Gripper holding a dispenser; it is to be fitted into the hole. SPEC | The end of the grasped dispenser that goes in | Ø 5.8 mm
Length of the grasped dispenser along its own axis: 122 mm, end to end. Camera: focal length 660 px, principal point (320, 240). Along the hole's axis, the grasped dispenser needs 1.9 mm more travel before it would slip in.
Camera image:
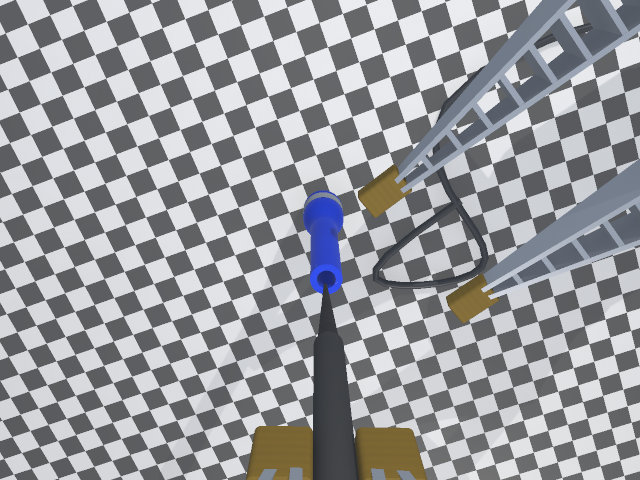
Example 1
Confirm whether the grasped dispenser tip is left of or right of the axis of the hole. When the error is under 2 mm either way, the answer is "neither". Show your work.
Tip at (325, 284), hole at (326, 279)
Gap along the axis ≈ 1.9 mm
Pushed straight in, it lands at (325, 282)
Its miss has a component of 1.1 px left
Scale that way ≈ 3.01 px/mm
Offset = 1.1 / 3.01 = 0.4 mm
So: neither
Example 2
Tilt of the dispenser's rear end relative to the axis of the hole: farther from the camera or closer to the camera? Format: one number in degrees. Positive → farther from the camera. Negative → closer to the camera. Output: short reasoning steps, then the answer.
If it were straight, the dispenser would be seen about 22° from end-on
It's seen about 16° from end-on
Its rear end leans 22 - 16 = 6° closer to the camera, so its tip points farther from the camera
So: -6
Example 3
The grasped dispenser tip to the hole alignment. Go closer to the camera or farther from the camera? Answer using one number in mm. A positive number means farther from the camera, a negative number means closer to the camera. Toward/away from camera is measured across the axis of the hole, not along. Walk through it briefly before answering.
Tip at (325, 284), hole at (326, 279)
Gap along the axis ≈ 1.9 mm
Pushed straight in, it lands at (325, 282)
Its miss has a component of 3.1 px farther from the camera
Scale that way ≈ 2.79 px/mm
Offset = 3.1 / 2.79 = 1.1 mm
So: -1.1
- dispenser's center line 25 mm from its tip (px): (326, 308)
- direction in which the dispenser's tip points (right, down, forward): [-0.01, -0.21, 0.98]
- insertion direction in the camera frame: [-0.01, -0.32, 0.95]
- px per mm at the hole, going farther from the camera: 2.8
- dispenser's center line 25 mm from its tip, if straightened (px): (326, 317)
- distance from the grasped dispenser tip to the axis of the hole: 1.2 mm
